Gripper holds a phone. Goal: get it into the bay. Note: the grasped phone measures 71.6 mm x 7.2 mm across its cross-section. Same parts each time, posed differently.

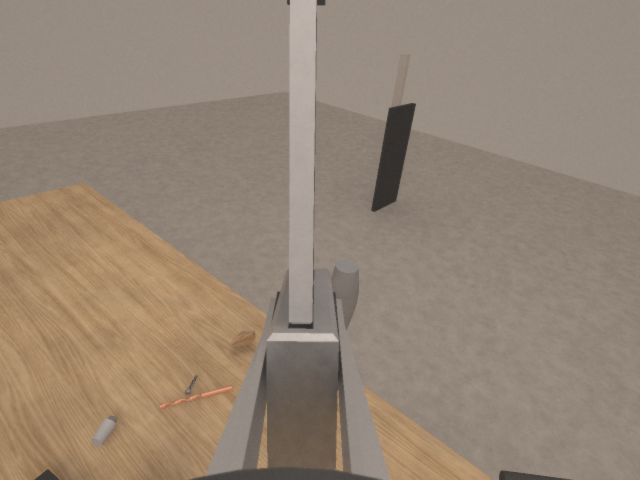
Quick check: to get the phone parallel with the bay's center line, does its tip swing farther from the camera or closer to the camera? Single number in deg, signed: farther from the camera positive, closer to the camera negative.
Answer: 0
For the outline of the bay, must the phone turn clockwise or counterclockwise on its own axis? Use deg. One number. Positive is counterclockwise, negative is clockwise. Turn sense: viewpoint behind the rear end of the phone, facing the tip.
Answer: 0
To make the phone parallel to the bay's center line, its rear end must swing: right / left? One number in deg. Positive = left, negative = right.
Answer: 0
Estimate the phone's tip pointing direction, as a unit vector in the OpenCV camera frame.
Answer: [-0.02, 0.98, 0.18]

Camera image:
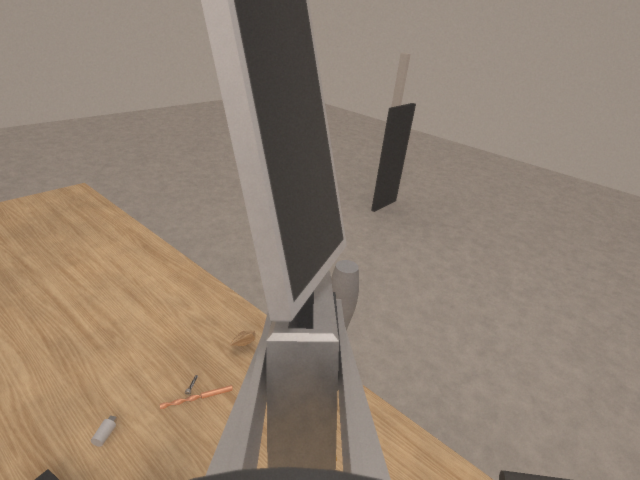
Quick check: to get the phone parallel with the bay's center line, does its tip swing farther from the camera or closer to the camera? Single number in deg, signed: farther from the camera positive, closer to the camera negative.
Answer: -5
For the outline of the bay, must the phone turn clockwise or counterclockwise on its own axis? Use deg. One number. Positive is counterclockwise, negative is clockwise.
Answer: 18
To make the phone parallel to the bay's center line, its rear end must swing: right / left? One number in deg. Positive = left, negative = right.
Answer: -10
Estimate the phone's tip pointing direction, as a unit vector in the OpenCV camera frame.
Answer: [0.16, 0.95, 0.26]

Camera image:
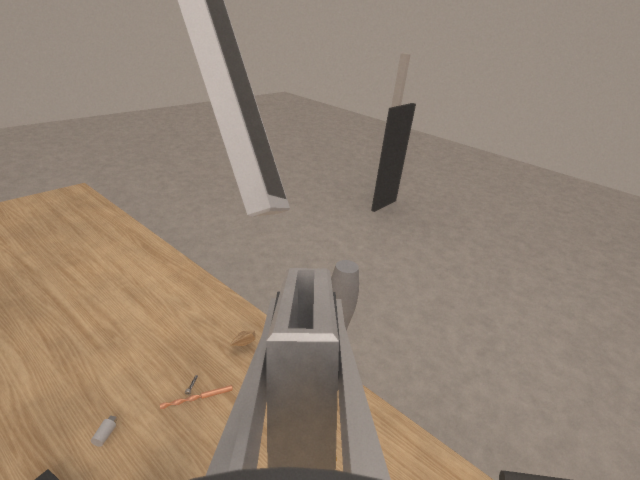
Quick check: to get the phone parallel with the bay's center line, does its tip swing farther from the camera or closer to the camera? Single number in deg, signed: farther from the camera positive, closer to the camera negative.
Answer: 8
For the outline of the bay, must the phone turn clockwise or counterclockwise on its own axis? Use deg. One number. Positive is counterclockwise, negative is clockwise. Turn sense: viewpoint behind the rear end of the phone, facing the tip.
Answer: 0
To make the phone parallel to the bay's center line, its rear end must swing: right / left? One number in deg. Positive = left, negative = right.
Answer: -18
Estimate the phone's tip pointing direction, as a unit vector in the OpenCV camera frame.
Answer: [0.30, 0.95, 0.07]

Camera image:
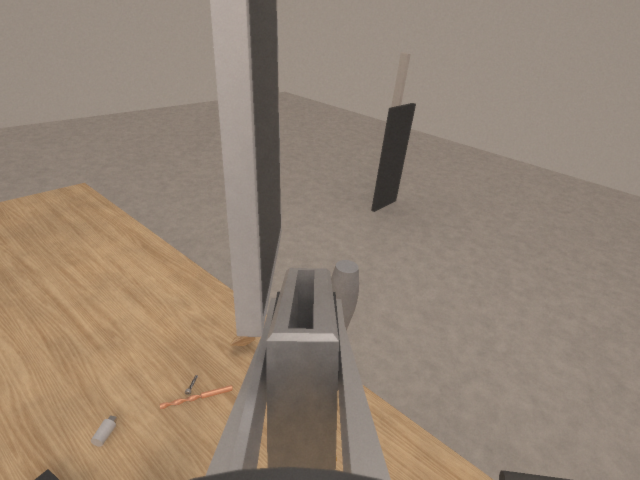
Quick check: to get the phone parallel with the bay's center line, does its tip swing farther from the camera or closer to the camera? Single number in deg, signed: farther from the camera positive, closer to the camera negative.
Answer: -15
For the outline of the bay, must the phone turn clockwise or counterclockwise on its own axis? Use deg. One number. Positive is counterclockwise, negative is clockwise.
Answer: 0
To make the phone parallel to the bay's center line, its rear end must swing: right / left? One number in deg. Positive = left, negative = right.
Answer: -1
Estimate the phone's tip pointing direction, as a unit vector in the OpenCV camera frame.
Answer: [-0.02, 0.90, 0.43]

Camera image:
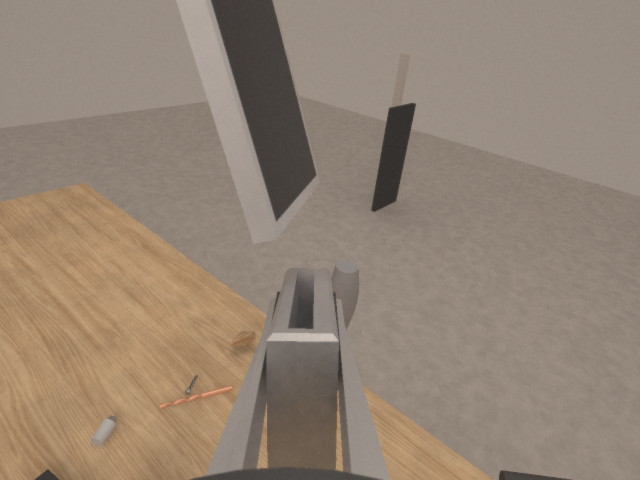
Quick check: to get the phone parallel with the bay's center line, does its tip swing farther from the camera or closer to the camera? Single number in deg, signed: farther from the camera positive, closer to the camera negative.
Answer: -7
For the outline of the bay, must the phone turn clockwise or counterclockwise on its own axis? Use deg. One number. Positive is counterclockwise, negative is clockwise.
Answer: 12
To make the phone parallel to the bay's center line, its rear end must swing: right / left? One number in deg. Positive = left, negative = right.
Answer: -15
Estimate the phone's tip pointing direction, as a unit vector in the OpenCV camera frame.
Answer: [0.24, 0.92, 0.31]

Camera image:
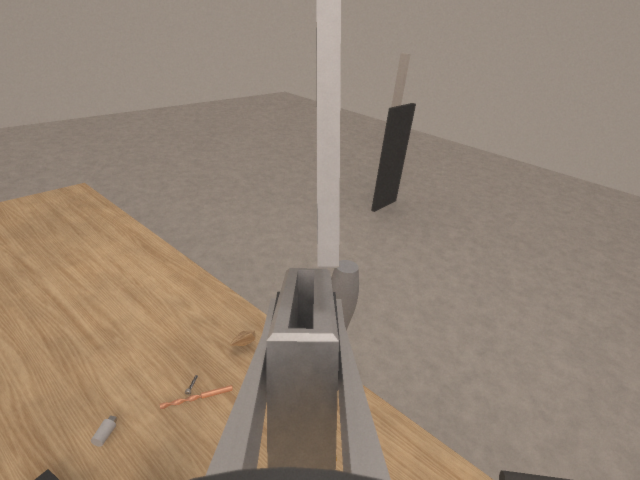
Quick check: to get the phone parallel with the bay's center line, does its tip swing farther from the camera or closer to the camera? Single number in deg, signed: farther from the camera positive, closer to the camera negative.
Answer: 0
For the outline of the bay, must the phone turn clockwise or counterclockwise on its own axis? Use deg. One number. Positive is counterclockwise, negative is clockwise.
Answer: 0
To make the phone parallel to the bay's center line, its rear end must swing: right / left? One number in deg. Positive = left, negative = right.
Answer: -1
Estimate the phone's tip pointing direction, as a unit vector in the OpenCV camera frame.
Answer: [0.00, 0.98, 0.19]

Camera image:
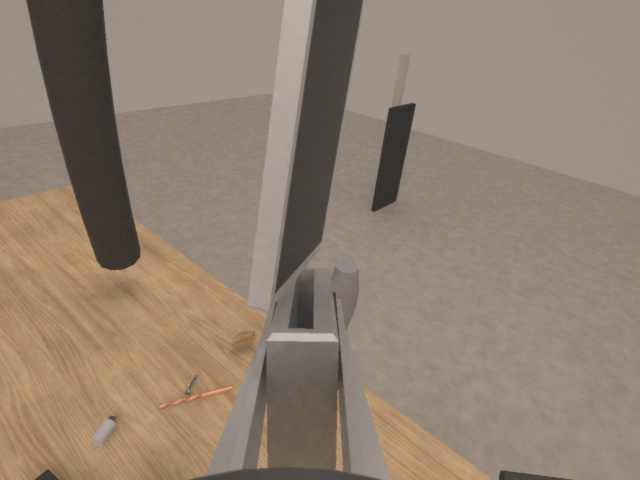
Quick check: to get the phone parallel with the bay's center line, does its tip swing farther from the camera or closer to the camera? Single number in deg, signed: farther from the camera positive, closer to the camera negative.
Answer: -7
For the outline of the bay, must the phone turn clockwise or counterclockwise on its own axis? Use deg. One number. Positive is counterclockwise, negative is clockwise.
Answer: 13
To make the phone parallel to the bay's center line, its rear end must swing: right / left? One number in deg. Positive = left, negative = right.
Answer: 8
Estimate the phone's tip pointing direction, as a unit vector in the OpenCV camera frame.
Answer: [-0.16, 0.94, 0.29]

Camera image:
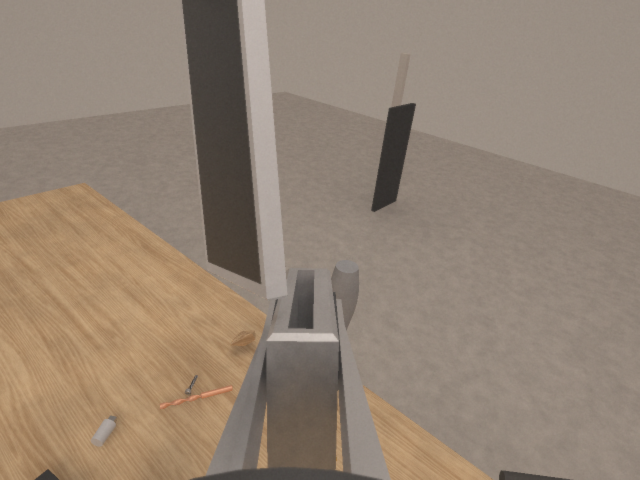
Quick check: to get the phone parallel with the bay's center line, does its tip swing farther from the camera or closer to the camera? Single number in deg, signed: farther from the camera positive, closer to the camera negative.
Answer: 4
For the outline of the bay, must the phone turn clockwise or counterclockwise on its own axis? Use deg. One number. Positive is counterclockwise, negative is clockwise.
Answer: -30
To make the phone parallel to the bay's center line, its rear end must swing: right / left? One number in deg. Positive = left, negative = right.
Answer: -4
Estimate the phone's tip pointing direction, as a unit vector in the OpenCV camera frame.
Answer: [0.07, 0.99, 0.12]
